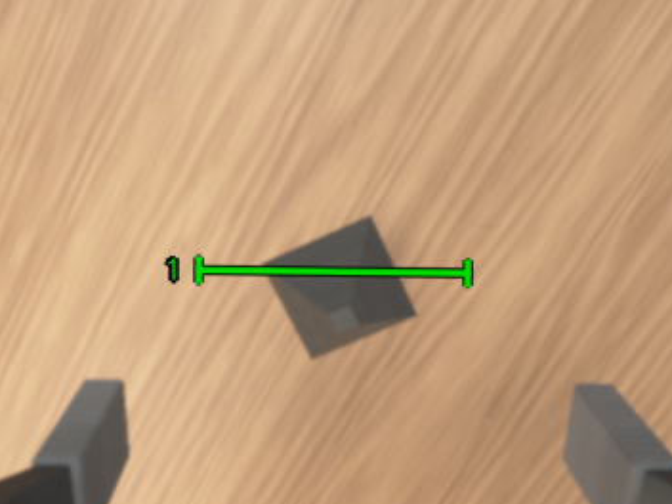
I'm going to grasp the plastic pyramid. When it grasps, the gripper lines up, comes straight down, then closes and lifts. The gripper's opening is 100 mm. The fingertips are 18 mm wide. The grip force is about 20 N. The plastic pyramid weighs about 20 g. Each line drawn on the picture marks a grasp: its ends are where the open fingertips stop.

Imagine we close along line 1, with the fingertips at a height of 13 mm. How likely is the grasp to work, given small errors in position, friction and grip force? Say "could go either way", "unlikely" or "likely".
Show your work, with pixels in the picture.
Open fingertips: [198, 270] and [467, 273]
Way in: clear.
The fingers overlap it by 11 mm from their tips.
They meet a corner or a slope.
That's too steep for friction to hold.
Answer: unlikely
